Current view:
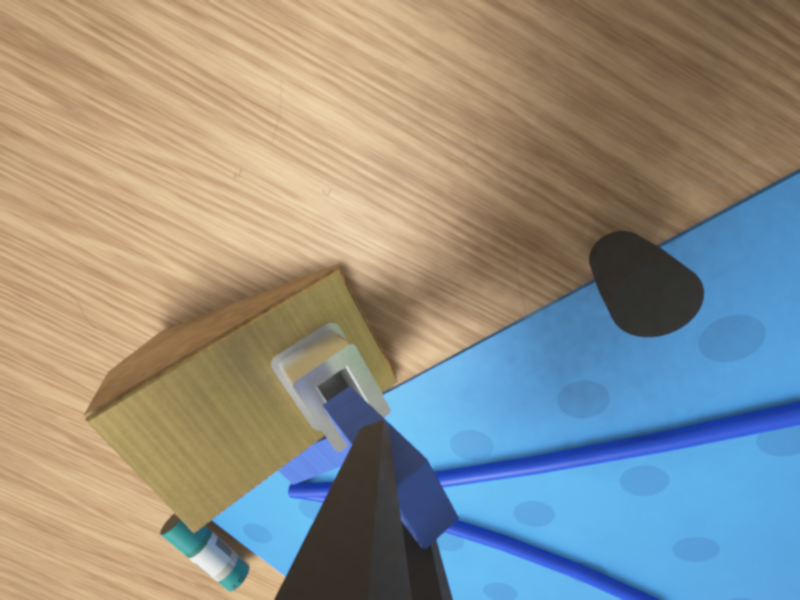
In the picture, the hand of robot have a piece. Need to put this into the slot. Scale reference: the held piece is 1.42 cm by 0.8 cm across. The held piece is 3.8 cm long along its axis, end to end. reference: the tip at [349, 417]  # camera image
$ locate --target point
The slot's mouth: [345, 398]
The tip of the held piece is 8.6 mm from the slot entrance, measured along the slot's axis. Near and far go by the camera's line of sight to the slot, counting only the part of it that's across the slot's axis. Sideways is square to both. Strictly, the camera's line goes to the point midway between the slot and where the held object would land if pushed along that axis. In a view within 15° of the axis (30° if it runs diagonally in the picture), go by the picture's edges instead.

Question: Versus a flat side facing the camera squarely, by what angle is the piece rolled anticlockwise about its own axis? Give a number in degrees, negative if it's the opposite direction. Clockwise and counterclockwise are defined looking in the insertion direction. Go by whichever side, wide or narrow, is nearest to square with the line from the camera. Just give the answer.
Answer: -8.1
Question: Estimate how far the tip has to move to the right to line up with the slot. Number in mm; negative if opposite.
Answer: 2
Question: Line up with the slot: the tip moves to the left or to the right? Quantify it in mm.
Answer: 2 mm right
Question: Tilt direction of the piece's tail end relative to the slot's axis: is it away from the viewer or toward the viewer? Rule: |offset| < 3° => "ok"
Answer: ok
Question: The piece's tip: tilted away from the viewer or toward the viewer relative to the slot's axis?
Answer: away
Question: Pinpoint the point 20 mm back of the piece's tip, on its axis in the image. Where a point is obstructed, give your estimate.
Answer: [382, 455]
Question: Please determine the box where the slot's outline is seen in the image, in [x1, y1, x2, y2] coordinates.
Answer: [317, 367, 370, 429]
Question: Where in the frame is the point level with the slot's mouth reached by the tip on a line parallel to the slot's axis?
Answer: [337, 403]
